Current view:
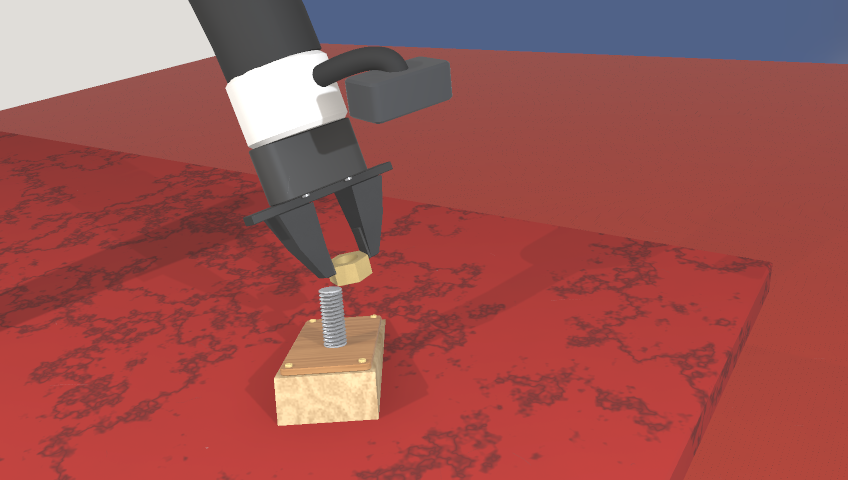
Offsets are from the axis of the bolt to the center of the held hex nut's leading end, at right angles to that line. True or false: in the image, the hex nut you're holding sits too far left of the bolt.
False

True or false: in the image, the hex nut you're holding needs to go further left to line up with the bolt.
True

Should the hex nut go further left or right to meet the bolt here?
left

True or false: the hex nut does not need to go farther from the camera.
True

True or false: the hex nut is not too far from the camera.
False

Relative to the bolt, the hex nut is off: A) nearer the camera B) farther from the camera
B

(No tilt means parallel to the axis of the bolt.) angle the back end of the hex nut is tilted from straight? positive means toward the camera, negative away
+6°

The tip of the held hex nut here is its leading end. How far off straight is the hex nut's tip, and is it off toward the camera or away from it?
6°, away from the camera

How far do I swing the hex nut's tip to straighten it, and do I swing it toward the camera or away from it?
6°, toward the camera

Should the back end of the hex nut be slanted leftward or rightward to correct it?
It should be slanted rightward.

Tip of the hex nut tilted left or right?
Right

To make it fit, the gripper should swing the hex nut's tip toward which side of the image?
Left
